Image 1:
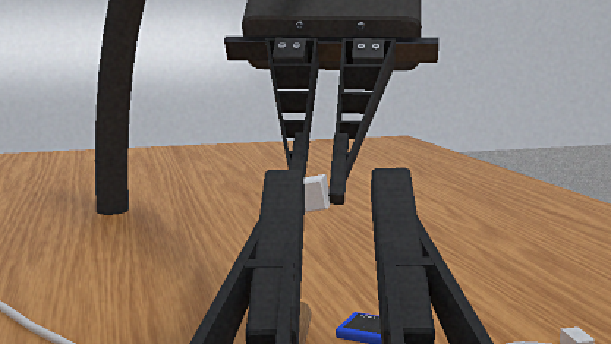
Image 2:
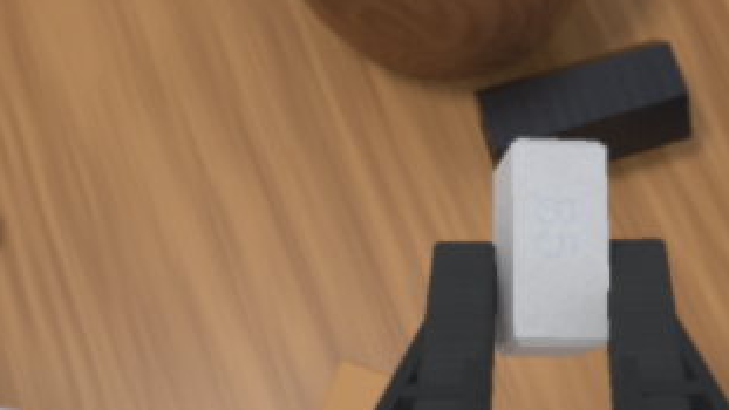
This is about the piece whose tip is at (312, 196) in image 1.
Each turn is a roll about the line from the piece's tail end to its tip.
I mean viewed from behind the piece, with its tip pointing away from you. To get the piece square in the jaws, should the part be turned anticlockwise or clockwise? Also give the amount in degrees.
anticlockwise, 12°
